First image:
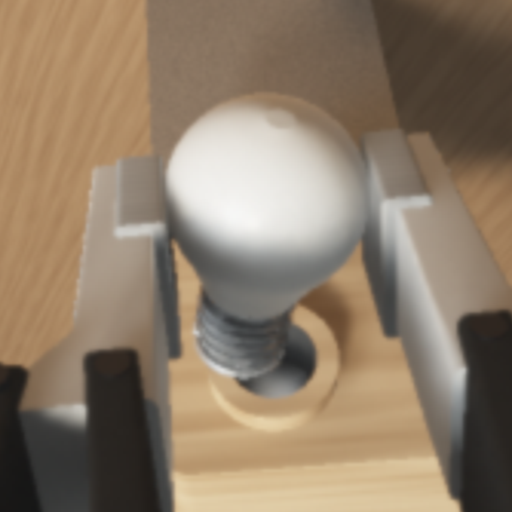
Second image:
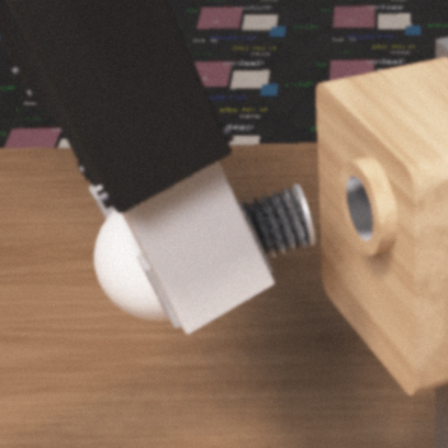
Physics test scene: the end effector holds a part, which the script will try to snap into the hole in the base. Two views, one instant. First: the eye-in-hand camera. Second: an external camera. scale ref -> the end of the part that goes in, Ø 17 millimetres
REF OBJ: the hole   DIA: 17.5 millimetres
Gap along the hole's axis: 17.3 mm
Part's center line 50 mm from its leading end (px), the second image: [109, 270]

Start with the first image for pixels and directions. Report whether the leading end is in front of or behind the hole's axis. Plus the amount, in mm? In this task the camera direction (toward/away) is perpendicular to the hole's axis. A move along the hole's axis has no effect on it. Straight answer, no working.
In front, 6.1 mm

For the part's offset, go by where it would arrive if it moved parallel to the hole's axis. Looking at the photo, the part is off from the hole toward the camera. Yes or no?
Yes
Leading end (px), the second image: [306, 214]
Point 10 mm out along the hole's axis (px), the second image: [324, 216]
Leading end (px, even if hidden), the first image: [238, 342]
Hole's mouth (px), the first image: [272, 357]
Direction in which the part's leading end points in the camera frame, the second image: [0.93, -0.25, 0.28]

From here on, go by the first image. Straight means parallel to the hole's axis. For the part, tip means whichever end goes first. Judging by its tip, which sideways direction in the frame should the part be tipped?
Right

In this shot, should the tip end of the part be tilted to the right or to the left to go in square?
It should be tilted to the right.
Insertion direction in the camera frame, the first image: [0.09, 0.65, 0.76]
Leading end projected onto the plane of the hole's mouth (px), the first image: [242, 387]
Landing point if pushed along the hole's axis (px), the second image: [369, 198]

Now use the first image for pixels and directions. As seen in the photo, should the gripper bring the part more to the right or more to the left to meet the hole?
It should bring it more to the right.

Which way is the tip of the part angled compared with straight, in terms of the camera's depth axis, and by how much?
Toward the camera, 9°

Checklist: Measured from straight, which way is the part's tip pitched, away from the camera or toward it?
The tip is pitched 9° toward the camera.
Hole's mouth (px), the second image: [359, 208]
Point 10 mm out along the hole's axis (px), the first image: [271, 330]
